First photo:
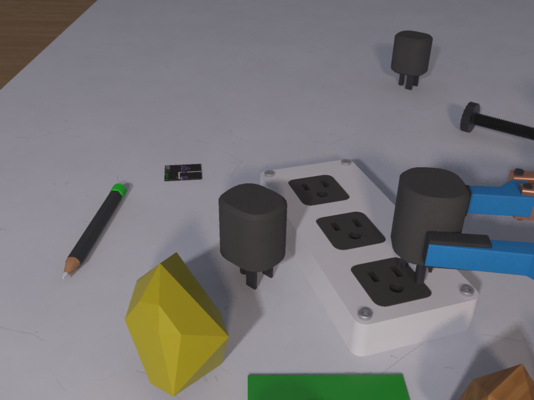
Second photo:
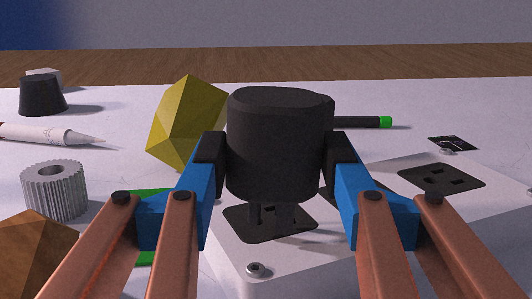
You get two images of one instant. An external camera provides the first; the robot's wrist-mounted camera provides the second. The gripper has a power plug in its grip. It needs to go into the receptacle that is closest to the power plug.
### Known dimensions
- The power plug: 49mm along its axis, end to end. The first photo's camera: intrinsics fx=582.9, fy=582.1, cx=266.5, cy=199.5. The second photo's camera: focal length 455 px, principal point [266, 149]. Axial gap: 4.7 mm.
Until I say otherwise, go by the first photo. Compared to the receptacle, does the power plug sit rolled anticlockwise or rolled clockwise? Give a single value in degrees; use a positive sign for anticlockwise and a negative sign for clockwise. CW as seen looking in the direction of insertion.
-24
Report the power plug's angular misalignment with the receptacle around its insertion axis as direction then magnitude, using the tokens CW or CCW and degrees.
CW 24
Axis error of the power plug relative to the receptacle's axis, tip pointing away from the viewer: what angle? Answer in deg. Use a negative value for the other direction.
-3
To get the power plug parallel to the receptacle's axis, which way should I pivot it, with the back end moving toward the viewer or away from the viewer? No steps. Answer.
Toward
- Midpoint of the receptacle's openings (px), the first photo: [390, 280]
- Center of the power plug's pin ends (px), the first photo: [417, 274]
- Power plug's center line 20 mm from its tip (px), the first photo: [423, 238]
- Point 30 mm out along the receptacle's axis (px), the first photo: [398, 228]
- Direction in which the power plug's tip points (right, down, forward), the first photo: [-0.03, 0.88, 0.48]
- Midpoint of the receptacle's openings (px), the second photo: [269, 217]
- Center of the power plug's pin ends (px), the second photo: [269, 223]
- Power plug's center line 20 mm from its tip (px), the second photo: [272, 175]
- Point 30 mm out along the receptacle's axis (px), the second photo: [269, 148]
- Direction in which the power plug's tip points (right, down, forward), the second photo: [-0.05, 0.92, 0.38]
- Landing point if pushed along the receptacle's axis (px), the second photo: [269, 233]
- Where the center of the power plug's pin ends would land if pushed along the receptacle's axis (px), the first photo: [415, 282]
